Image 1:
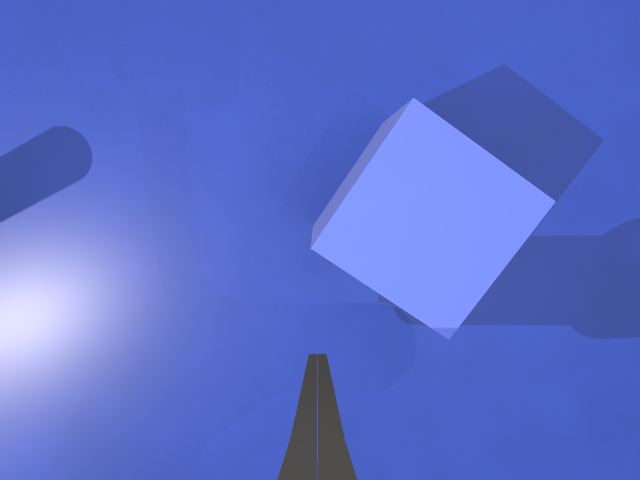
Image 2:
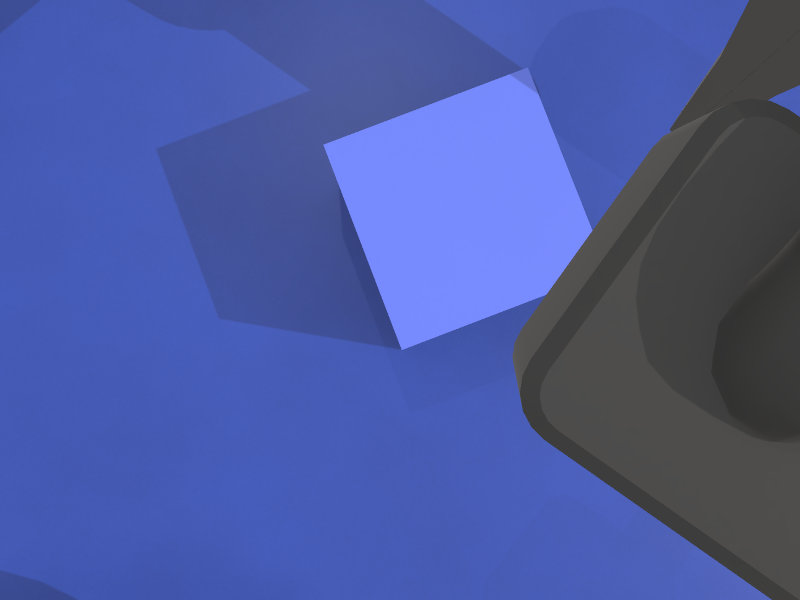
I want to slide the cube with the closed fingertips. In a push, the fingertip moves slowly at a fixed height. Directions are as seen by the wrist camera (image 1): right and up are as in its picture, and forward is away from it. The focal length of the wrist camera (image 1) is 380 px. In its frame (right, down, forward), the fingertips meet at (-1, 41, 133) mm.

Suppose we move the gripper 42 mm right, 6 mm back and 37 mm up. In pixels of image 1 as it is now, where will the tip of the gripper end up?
(444, 252)

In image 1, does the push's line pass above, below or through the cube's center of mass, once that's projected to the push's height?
Below it

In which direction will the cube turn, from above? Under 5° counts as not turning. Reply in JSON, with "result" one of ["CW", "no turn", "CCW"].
{"result": "CCW"}

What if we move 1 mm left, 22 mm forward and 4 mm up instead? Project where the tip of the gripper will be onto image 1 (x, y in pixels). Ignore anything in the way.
(315, 331)

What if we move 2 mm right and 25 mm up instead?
(323, 285)

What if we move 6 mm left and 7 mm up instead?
(301, 338)
